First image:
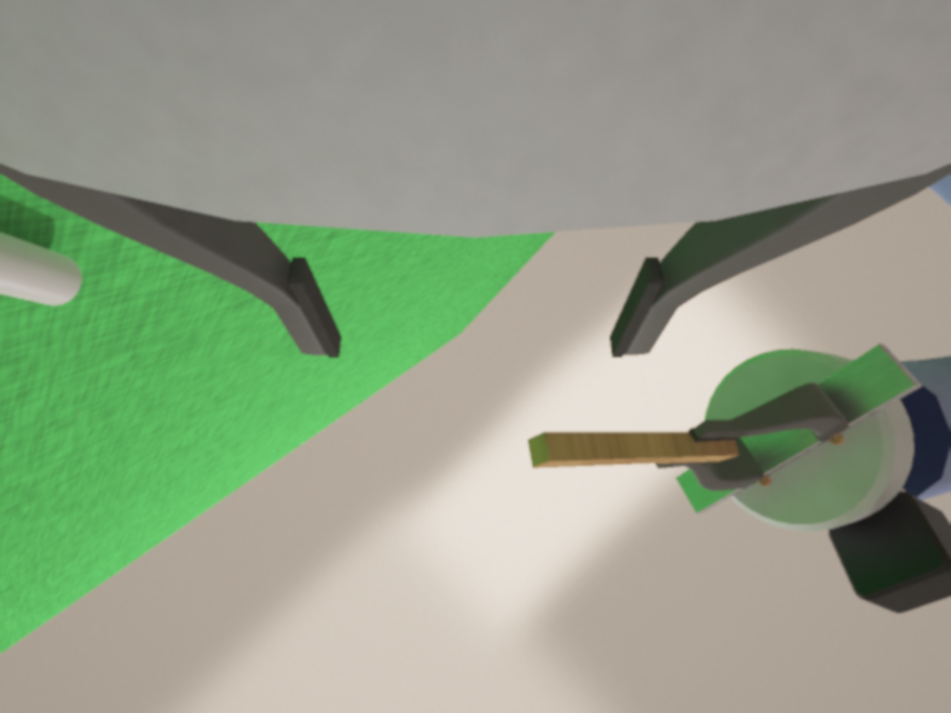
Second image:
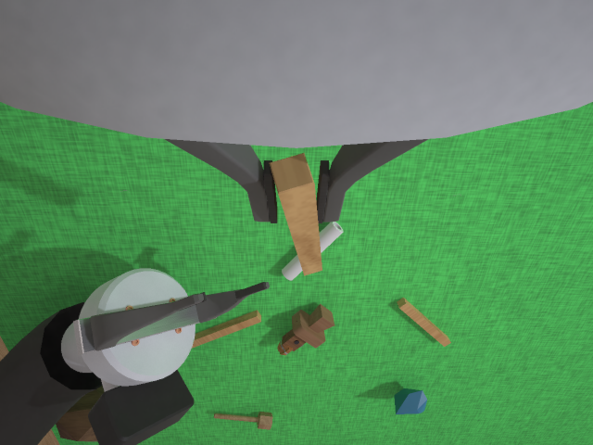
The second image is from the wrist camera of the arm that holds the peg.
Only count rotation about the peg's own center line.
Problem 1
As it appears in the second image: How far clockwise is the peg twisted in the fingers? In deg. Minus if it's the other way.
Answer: -16
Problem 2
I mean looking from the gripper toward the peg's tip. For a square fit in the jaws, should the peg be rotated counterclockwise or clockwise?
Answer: Clockwise
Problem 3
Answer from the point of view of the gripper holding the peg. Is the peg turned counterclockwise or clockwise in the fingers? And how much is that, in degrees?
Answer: Counterclockwise, 16°
